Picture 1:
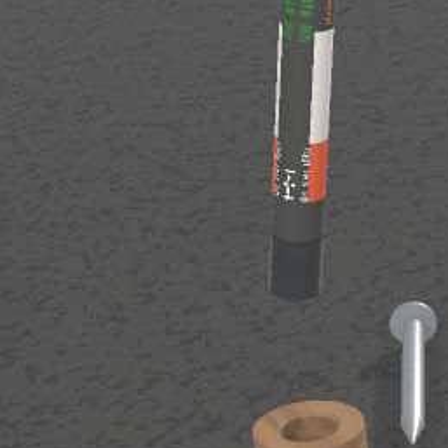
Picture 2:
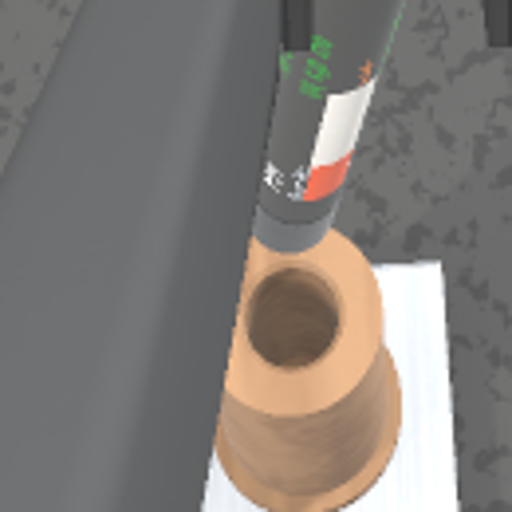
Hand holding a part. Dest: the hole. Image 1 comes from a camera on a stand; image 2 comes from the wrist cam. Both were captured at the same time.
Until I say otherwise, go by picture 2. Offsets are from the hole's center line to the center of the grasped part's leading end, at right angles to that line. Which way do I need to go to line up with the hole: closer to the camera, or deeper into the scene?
Closer to the camera.
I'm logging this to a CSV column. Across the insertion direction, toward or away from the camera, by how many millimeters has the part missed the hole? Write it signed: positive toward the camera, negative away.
-2.8
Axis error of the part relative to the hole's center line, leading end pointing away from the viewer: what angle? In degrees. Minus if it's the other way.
+5
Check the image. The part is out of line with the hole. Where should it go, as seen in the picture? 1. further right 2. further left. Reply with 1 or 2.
2
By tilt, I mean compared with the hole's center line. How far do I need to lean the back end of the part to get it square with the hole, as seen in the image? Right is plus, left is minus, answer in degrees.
-6°
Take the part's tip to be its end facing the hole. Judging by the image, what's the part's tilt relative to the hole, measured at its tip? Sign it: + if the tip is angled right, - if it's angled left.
-6°
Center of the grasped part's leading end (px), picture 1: (294, 294)
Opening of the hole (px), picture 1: (308, 426)
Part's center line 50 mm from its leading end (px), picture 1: (305, 62)
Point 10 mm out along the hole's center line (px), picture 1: (303, 383)
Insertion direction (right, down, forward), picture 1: [0.02, 0.90, 0.43]
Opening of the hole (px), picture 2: (291, 315)
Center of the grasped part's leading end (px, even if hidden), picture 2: (288, 208)
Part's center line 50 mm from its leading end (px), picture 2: (326, 65)
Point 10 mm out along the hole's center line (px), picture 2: (287, 289)
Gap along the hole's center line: 28.8 mm
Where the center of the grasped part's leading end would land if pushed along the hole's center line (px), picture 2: (299, 289)
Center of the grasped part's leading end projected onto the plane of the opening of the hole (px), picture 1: (308, 419)
